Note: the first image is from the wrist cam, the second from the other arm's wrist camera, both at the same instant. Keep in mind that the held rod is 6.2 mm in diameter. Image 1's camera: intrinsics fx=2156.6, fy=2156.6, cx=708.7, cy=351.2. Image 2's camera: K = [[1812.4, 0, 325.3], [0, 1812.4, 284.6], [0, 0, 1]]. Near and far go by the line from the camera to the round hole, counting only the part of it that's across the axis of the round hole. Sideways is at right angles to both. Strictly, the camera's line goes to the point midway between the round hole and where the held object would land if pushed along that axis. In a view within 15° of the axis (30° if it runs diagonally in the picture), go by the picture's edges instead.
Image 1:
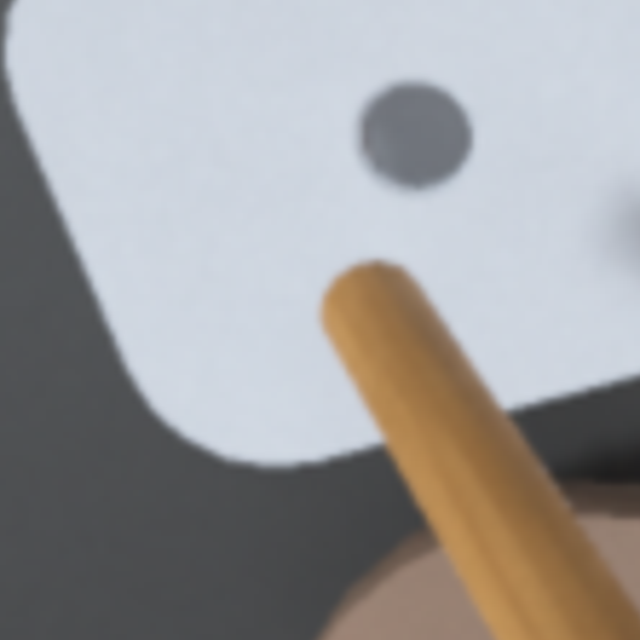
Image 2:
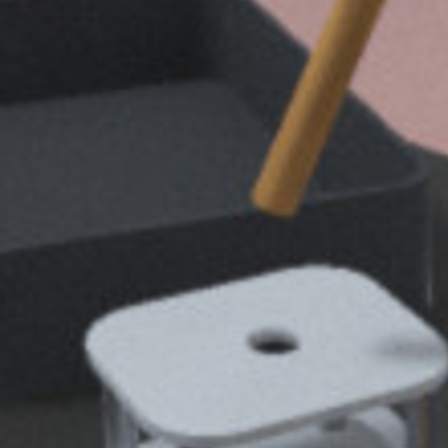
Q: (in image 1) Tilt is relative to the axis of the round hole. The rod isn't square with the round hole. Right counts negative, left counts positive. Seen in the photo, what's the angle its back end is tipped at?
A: -22.4°
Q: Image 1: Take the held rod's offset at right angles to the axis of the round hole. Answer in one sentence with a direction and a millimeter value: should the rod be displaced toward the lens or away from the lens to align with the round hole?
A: It should be displaced 3.0 mm toward the lens.
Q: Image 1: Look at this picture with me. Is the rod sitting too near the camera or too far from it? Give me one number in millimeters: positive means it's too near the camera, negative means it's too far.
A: -3.0 mm
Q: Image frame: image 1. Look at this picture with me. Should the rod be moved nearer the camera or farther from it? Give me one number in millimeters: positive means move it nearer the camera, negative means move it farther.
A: +3.0 mm
